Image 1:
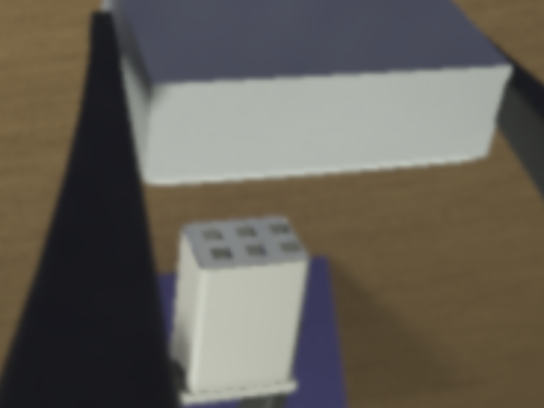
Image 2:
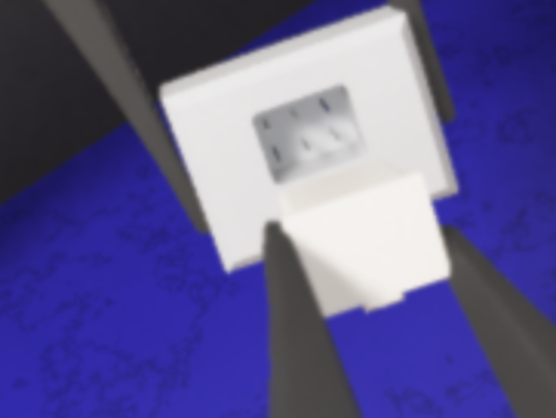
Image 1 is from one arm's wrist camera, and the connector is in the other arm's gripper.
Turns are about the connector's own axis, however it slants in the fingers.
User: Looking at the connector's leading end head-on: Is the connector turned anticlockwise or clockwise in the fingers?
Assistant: clockwise
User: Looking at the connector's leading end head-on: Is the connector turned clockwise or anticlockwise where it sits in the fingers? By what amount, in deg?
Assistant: clockwise, 21°
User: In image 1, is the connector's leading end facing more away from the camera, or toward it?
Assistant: toward
